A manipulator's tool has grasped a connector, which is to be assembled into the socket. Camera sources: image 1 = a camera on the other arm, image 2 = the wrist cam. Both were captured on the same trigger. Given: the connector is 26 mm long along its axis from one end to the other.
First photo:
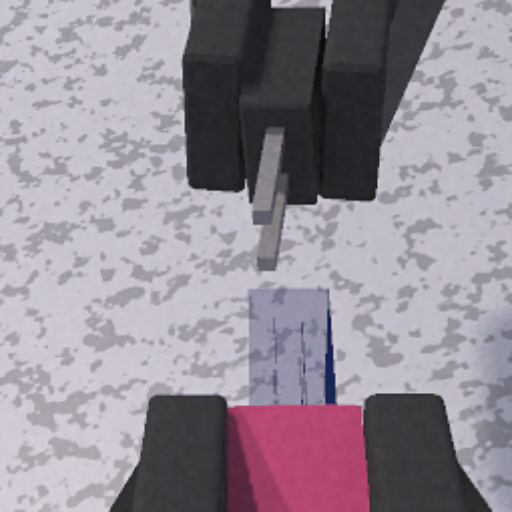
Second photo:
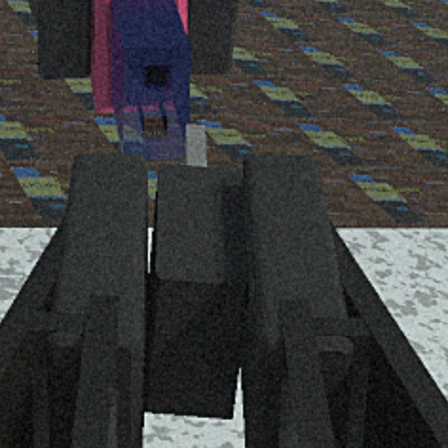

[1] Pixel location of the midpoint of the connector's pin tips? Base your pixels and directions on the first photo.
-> (264, 241)
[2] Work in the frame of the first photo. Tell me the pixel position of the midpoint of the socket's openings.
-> (287, 340)
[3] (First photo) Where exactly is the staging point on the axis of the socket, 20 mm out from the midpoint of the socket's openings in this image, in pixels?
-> (280, 173)
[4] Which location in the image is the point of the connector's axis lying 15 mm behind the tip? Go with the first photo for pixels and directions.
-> (283, 128)
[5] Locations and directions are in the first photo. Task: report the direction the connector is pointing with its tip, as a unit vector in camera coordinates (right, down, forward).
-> [-0.14, 0.72, -0.69]
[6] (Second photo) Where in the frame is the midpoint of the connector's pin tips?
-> (192, 160)
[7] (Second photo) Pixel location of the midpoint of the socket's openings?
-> (156, 104)
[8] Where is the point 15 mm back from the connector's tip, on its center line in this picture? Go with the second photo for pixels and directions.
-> (193, 259)
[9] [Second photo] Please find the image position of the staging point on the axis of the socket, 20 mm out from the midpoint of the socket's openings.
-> (187, 218)
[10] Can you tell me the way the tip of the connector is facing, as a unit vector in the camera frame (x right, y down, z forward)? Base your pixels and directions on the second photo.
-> [0.04, -0.43, 0.90]
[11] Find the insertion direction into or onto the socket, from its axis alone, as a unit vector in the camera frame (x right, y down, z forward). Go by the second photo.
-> [-0.09, -0.42, 0.90]
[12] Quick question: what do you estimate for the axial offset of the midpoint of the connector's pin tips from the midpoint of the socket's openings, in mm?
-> 11.1
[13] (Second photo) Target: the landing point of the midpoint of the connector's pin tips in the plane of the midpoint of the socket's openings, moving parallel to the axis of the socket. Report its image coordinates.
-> (174, 101)
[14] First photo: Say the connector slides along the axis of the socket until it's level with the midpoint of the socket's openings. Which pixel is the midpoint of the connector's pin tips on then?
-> (266, 339)
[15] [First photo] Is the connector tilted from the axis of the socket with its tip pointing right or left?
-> Left
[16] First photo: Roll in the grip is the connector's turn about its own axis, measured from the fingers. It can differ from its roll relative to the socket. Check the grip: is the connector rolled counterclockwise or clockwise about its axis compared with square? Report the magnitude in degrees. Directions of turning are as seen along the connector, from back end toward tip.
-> 4° clockwise
